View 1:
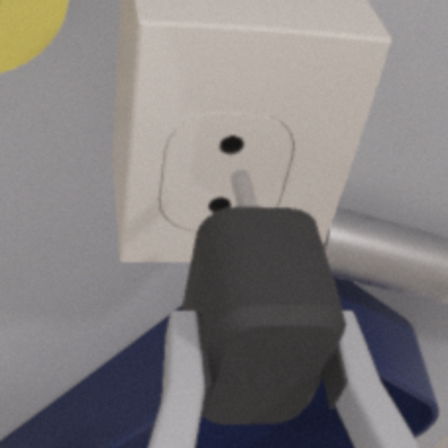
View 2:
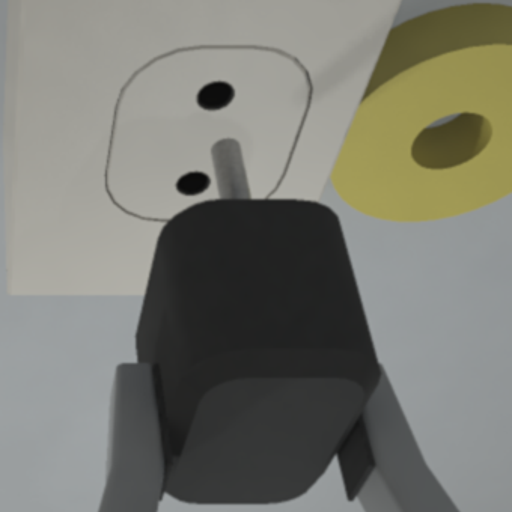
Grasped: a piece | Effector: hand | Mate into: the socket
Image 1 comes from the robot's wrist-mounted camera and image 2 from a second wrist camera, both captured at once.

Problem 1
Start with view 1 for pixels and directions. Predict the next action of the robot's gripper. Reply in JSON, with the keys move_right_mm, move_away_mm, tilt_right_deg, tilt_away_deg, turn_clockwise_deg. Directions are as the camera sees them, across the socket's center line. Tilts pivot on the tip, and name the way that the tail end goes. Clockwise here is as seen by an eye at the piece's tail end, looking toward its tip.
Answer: {"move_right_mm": -0.1, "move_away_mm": 0.3, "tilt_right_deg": 0, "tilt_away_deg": 0, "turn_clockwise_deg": 0}

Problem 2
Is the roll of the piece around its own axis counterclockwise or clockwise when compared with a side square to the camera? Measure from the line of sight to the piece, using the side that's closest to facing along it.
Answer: clockwise
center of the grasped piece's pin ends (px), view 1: (232, 207)
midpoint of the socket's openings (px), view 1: (225, 176)
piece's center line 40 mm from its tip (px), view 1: (262, 352)
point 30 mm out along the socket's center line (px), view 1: (246, 271)
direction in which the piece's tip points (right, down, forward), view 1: [0.00, -0.79, 0.61]
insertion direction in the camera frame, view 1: [0.00, -0.79, 0.61]
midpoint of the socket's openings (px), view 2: (203, 141)
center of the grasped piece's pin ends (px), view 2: (212, 191)
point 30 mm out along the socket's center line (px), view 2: (230, 285)
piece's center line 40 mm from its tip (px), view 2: (251, 406)
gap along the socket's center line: 11 mm
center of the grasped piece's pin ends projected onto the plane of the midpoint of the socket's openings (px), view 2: (203, 143)
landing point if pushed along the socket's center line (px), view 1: (225, 175)
